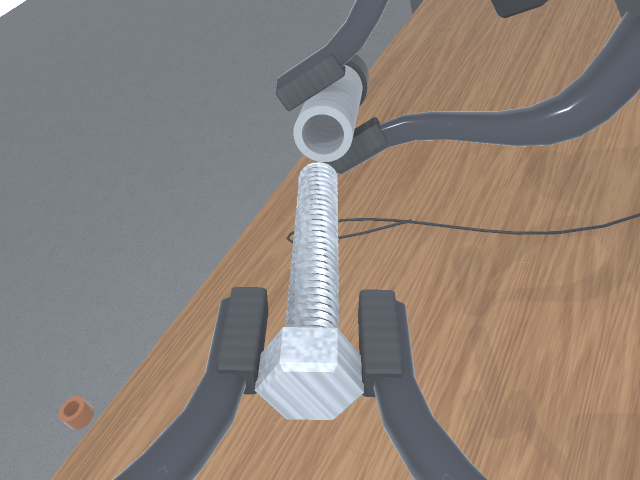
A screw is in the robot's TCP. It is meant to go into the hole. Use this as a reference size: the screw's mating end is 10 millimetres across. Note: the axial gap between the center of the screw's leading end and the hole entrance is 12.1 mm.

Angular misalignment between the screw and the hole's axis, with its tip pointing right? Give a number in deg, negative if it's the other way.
-8
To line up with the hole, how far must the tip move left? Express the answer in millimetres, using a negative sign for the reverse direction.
+2.2
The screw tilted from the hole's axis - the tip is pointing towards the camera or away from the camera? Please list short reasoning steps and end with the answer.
Tip at [318, 177]
50 mm back along its center line: [311, 334]
If it were straight, that would be at [280, 305]
The difference has a component of 21.8 px away from the camera
At about 4.24 px/mm, that's 21.8 / 4.24 = 5.1 mm
Its tail end leans asin(5.1 / 50) = 6° that way, so its tip points towards the camera
Answer: towards
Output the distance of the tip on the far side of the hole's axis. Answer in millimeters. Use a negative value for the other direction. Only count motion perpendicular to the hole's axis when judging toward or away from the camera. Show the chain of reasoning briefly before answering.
Tip at [318, 177], hole at [322, 134]
Gap along the axis ≈ 12.1 mm
Pushed straight in, it lands at [324, 157]
Its miss has a component of 21.4 px away from the camera
Scale that way ≈ 3.49 px/mm
Offset = 21.4 / 3.49 = 6.1 mm
Answer: +6.1
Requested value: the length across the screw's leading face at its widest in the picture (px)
38 px
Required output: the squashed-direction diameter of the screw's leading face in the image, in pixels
32 px
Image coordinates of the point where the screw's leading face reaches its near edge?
[323, 162]
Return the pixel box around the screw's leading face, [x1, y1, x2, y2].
[299, 161, 337, 193]
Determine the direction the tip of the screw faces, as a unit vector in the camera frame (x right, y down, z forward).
[0.02, -0.65, 0.76]
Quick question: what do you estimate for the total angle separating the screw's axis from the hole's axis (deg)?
10°
